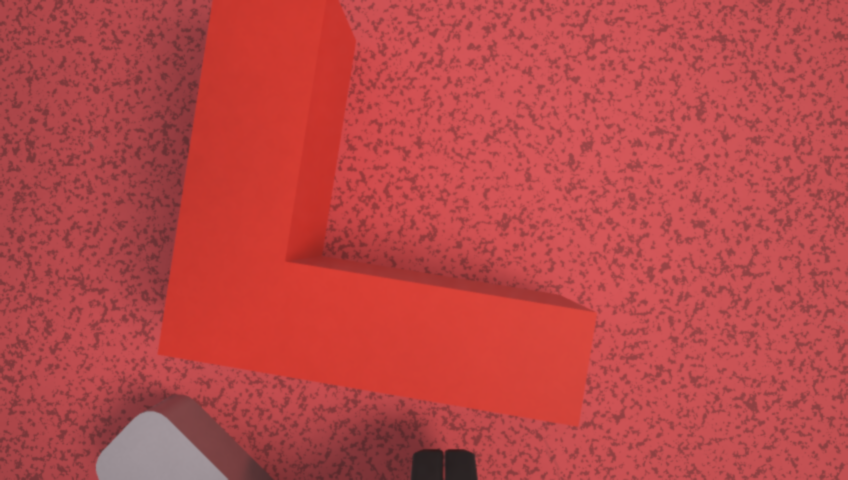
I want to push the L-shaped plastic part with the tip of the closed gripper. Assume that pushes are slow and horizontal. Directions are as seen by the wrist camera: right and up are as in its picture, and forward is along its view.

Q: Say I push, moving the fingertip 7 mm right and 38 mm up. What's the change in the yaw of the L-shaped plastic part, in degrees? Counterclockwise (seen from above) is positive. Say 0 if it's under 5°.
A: 23
